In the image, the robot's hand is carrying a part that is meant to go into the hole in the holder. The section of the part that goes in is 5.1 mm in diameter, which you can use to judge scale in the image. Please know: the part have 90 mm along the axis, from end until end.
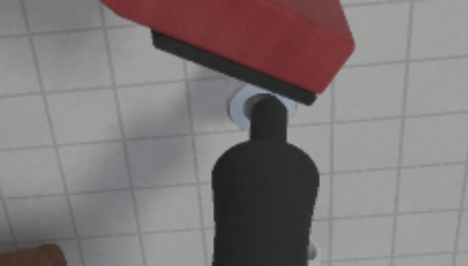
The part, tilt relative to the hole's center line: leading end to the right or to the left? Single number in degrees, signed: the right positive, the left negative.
6
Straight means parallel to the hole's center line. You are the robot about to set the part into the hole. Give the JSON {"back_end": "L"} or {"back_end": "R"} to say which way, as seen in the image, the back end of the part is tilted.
{"back_end": "L"}
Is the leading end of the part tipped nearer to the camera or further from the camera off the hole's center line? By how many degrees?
4° further
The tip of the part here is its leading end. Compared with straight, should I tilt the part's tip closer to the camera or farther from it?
Closer to the camera.
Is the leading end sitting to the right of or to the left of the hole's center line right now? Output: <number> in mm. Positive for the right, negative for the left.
1.0
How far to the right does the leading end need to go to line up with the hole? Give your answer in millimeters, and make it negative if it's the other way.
-1.0
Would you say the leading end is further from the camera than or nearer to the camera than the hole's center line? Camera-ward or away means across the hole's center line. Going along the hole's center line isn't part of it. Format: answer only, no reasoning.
Nearer
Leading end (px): (269, 112)
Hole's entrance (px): (262, 108)
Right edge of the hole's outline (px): (282, 105)
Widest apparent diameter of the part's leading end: 37 px
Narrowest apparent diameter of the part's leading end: 29 px
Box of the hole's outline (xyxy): [242, 93, 282, 123]
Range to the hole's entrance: 17.2 cm
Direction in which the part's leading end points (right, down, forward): [0.11, -0.73, 0.68]
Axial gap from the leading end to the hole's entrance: 7.3 mm
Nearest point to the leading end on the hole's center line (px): (265, 141)
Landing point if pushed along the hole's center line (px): (266, 78)
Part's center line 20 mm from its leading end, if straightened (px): (280, 215)
